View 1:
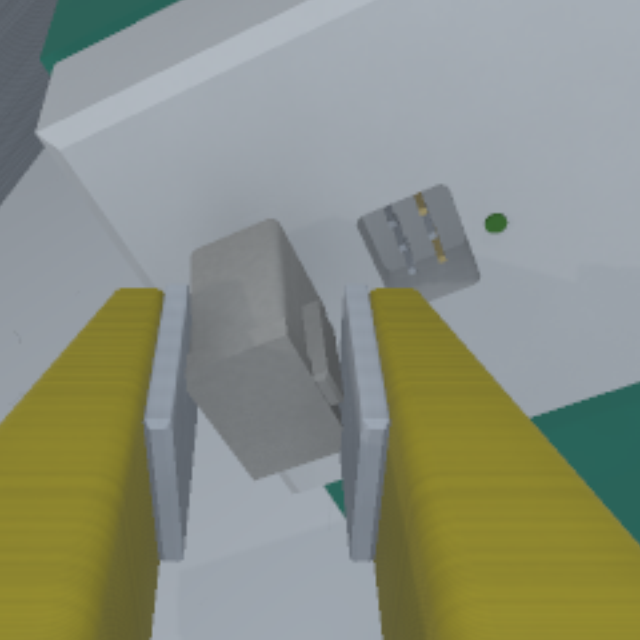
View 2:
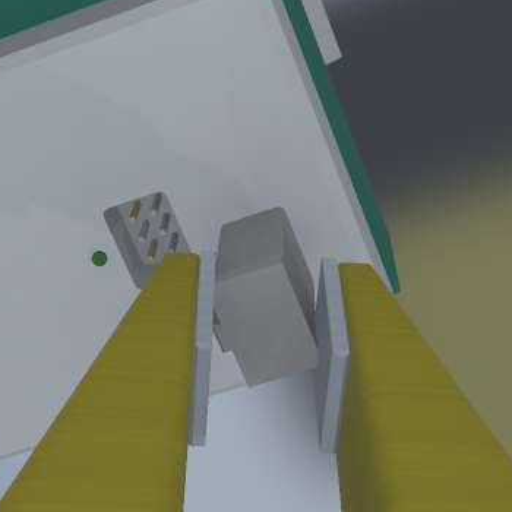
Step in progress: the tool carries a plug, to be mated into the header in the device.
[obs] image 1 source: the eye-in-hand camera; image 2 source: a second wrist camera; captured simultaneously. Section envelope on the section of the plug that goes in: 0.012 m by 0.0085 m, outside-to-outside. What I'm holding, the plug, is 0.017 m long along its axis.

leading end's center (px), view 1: (260, 281)
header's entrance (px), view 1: (420, 251)
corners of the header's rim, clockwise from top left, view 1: (353, 219), (446, 181), (483, 281), (397, 313)
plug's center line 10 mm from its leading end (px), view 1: (265, 355)
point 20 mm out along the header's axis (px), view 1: (465, 402)
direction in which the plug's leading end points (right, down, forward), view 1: [-0.05, -0.70, 0.71]
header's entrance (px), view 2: (150, 241)
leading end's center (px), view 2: (267, 255)
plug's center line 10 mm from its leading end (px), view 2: (266, 295)
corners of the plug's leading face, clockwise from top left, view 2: (218, 225), (282, 203), (315, 285), (252, 305)
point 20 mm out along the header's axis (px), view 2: (127, 323)
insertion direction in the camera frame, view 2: [0.05, -0.30, 0.95]
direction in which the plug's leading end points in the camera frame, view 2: [0.05, -0.30, 0.95]
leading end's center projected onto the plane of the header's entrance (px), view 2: (268, 245)
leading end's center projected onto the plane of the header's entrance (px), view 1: (258, 263)
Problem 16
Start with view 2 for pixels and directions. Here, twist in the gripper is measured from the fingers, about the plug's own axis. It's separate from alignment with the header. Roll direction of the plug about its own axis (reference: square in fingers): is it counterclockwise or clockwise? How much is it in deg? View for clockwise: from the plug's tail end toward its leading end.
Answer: 25° counterclockwise
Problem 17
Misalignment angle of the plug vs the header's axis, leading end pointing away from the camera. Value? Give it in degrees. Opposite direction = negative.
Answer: 0
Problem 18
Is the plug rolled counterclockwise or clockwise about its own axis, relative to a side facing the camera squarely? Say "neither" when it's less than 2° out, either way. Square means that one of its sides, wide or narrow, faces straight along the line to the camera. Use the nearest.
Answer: counterclockwise
